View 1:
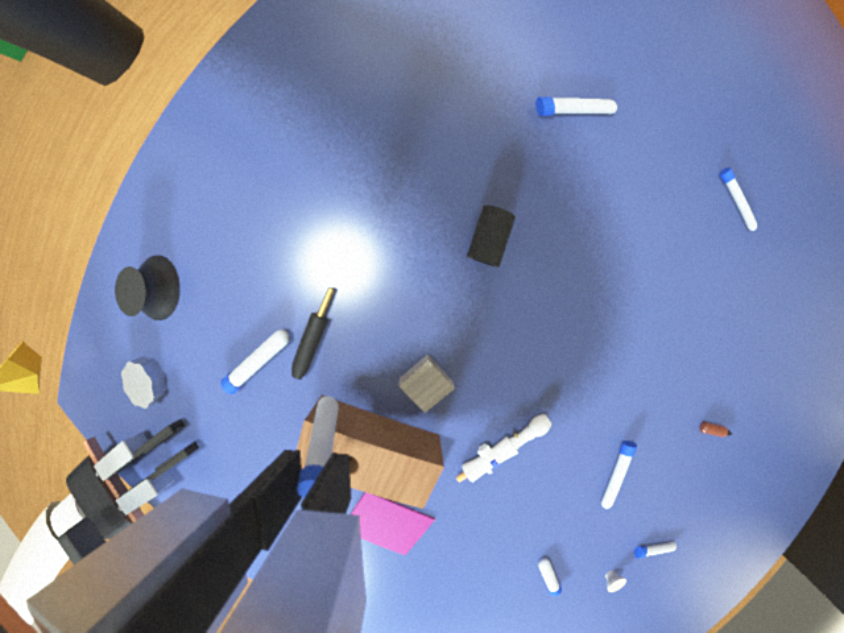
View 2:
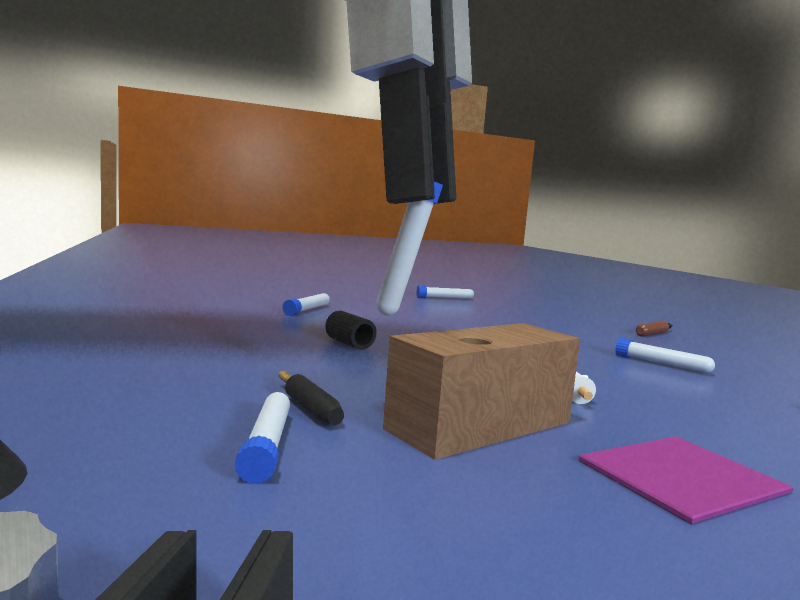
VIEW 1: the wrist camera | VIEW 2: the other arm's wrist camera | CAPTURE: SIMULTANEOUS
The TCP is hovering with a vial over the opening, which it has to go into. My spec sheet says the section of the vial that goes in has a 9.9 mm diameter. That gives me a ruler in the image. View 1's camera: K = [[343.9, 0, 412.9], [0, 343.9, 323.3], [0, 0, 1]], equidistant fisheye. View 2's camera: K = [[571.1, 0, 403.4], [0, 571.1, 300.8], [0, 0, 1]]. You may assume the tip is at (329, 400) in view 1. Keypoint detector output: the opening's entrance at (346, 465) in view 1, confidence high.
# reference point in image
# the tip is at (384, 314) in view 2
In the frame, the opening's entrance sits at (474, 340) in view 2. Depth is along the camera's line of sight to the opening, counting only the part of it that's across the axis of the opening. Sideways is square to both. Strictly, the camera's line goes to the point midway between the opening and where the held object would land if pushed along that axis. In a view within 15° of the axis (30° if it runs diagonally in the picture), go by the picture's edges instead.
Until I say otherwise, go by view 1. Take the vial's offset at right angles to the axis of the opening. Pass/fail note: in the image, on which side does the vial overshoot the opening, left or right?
Left
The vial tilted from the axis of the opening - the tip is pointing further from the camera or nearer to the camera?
nearer
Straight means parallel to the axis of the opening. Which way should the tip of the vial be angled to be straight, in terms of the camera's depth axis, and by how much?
Away from the camera, 9°
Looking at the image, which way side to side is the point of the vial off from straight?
Left
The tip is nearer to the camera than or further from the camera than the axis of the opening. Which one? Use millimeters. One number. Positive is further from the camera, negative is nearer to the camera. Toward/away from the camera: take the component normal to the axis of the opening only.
-33.7
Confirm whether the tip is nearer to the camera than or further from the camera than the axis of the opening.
nearer
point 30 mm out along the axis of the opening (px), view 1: (335, 499)
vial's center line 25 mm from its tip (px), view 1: (323, 433)
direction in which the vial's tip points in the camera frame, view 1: [-0.11, -0.37, 0.92]
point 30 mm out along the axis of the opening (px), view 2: (482, 263)
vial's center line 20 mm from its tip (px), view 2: (399, 269)
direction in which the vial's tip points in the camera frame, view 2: [-0.31, 0.93, 0.18]
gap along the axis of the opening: 4.3 mm
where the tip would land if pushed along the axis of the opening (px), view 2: (383, 324)
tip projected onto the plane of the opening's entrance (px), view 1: (330, 397)
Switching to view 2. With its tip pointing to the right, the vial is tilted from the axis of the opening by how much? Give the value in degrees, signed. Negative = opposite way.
-14
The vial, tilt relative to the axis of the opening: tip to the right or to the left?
left
